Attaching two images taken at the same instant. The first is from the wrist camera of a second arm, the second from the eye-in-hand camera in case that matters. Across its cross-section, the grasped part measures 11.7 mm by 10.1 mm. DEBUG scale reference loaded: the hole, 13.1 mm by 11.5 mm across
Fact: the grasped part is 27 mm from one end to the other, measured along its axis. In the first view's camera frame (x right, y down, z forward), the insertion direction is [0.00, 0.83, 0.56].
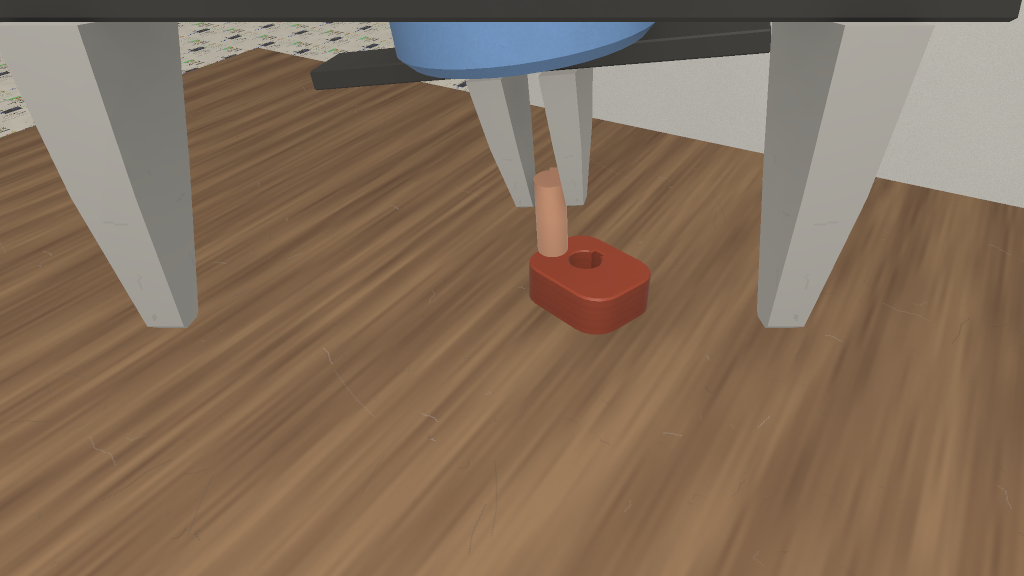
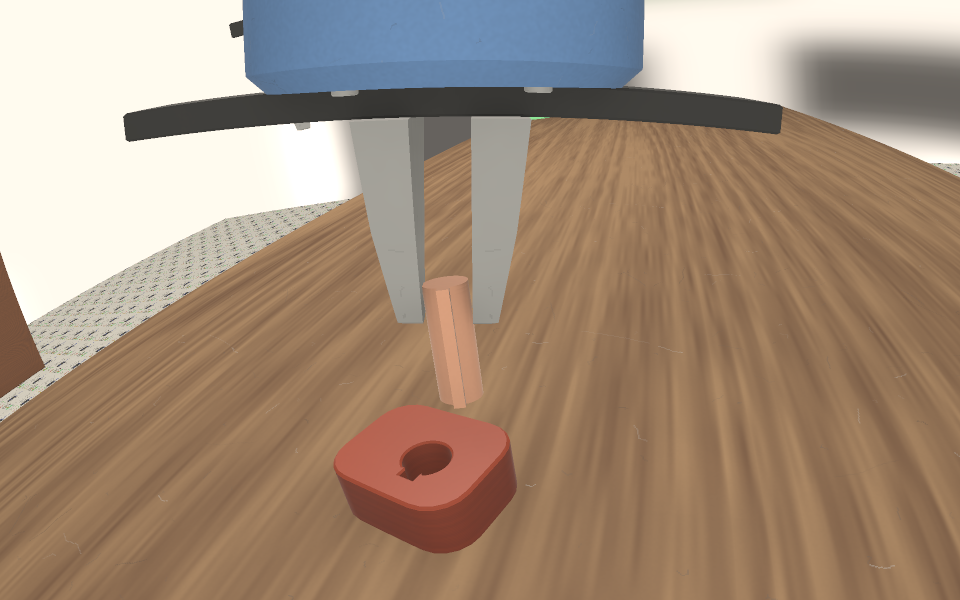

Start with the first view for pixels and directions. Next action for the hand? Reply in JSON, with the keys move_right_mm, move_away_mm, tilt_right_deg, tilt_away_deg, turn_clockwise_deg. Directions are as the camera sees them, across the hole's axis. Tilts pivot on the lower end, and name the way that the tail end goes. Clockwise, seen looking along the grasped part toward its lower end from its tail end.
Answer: {"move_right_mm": 11.0, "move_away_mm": 8.3, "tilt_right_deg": 3, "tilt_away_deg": 6, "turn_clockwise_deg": 34}
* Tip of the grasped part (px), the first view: [552, 248]
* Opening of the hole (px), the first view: [585, 259]
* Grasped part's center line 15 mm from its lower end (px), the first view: [551, 210]
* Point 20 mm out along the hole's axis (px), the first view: [587, 208]
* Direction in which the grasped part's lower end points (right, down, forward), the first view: [0.06, 0.76, 0.64]
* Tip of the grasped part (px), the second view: [461, 394]
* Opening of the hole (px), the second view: [426, 457]
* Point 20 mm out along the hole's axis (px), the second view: [406, 382]
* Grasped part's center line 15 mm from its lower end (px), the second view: [452, 333]
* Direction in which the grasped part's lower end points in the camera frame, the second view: [0.12, 0.95, 0.28]
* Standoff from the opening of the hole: 9.1 mm
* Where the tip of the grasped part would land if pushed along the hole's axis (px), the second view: [468, 426]
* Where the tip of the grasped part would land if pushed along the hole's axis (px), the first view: [552, 271]
